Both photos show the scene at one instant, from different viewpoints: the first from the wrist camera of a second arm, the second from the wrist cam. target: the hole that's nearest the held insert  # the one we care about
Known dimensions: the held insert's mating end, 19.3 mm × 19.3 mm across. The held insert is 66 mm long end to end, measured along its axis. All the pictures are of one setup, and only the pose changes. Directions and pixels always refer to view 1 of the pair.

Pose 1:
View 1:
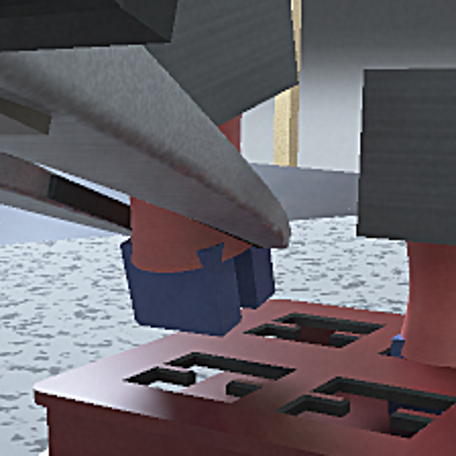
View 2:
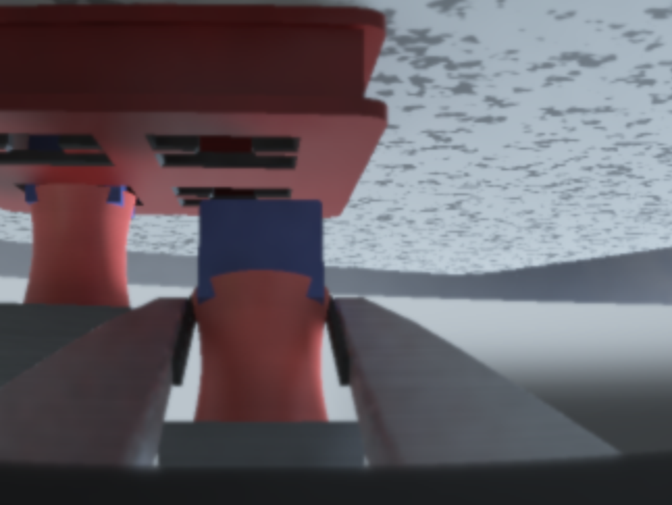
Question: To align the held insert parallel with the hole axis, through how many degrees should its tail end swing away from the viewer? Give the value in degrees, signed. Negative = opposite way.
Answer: +10.7
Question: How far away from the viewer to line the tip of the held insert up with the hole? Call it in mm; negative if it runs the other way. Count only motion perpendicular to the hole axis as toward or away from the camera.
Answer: -10
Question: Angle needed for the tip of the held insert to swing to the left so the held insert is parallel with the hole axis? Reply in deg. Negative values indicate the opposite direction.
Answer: +8.3

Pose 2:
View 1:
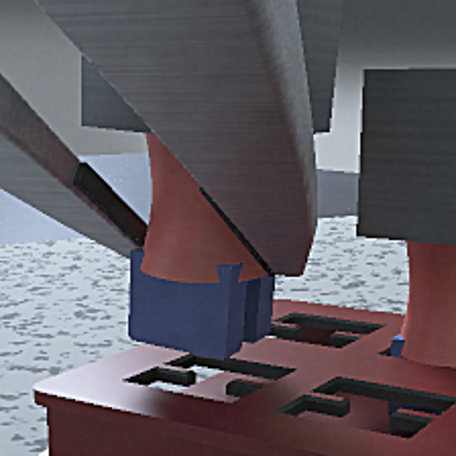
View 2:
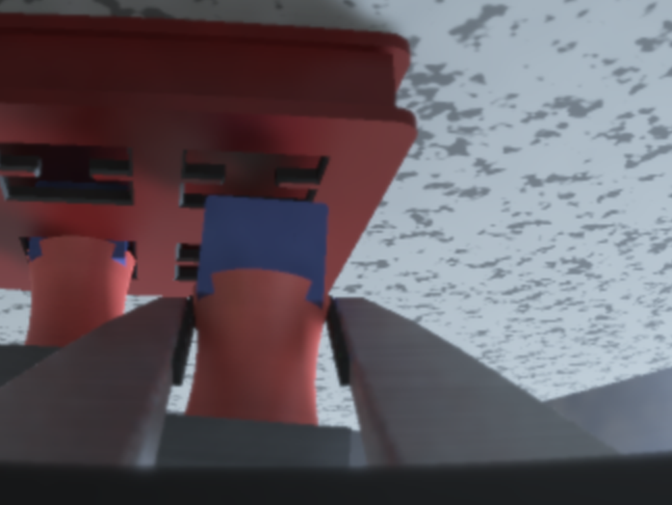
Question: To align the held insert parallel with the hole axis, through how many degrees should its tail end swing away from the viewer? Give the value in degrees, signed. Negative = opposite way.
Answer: +2.3
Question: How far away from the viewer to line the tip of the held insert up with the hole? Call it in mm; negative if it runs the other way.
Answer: -3
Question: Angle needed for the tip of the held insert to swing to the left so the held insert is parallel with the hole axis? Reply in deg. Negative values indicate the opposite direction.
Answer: -3.7

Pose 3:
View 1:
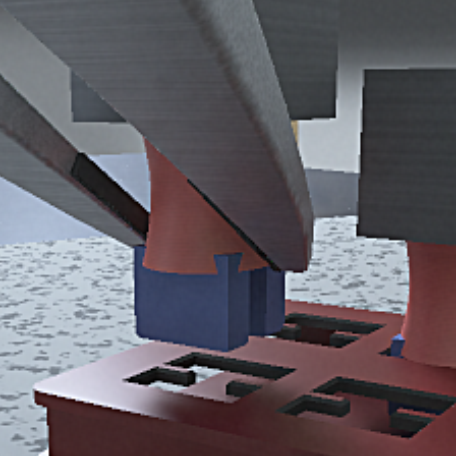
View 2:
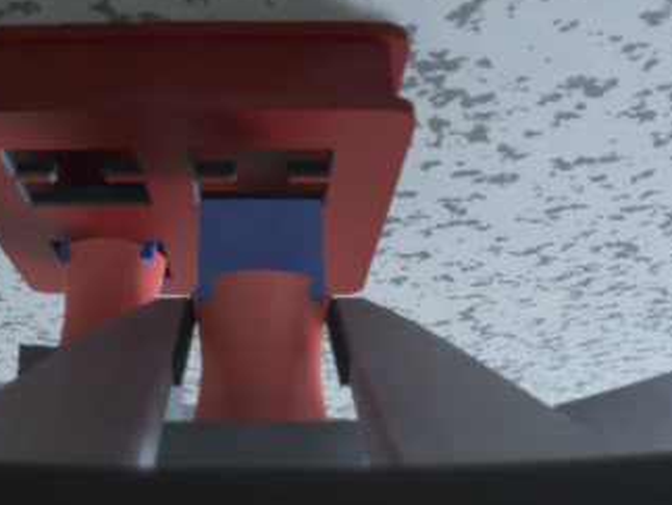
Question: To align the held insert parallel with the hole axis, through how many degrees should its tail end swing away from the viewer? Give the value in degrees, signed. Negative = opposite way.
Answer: 0.0
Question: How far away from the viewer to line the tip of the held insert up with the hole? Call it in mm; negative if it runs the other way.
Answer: 0
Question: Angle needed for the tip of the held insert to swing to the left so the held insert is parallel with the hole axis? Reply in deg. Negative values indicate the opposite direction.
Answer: 0.0
